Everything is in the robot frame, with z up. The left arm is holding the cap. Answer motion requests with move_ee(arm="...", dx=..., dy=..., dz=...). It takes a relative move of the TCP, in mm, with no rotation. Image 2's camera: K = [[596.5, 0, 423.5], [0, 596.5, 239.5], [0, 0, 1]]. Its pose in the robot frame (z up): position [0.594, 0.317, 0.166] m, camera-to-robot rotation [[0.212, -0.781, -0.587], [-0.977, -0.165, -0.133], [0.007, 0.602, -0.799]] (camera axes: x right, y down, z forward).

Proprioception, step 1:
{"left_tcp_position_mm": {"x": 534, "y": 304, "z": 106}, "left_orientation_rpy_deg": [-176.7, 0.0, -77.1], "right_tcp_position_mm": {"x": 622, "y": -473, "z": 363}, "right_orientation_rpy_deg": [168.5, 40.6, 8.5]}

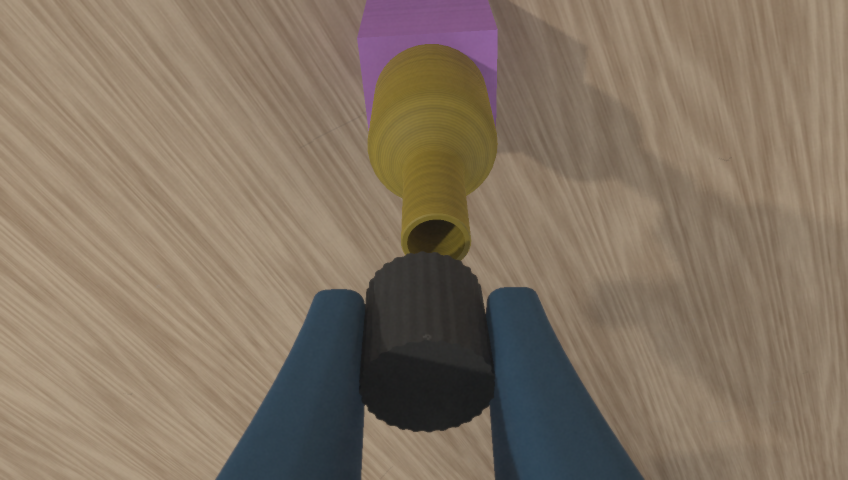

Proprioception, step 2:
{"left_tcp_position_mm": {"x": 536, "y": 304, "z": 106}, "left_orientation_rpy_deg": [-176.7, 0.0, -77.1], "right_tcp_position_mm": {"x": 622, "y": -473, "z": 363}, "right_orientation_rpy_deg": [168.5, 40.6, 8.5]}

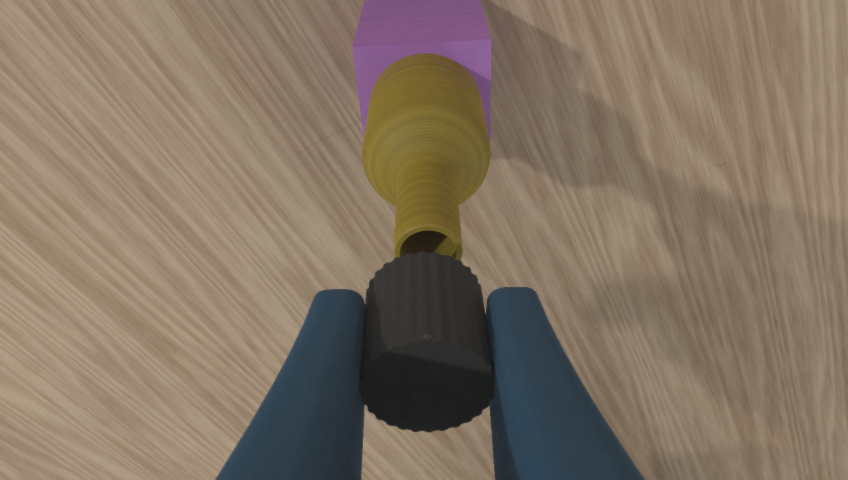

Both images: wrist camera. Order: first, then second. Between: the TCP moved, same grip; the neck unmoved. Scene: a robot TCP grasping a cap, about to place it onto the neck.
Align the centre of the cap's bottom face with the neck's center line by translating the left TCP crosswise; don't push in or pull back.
move_ee(arm="left", dx=0, dy=-1, dz=0)
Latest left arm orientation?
[-176.7, 0.0, -77.1]
